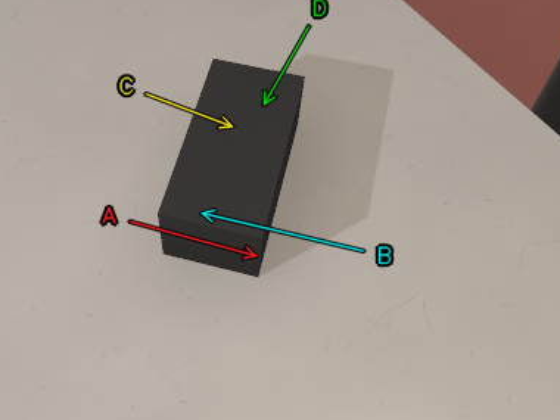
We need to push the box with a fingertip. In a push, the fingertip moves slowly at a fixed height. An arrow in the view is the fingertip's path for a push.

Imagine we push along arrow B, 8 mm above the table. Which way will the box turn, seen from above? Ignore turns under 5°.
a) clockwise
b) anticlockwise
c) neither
a
